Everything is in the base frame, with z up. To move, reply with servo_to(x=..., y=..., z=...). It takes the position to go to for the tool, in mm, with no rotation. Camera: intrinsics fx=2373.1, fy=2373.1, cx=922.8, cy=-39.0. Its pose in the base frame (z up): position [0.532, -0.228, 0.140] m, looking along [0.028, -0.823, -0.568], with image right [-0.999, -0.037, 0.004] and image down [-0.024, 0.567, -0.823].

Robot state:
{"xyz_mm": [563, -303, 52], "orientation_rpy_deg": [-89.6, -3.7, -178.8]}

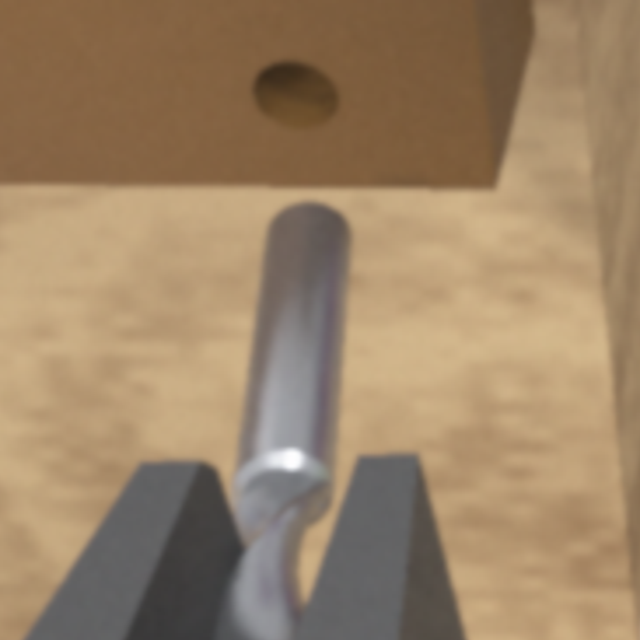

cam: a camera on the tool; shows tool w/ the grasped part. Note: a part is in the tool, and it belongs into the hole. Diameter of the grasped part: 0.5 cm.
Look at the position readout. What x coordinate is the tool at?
563
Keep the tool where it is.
servo_to(x=563, y=-303, z=52)
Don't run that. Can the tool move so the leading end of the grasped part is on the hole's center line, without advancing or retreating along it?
servo_to(x=566, y=-303, z=54)
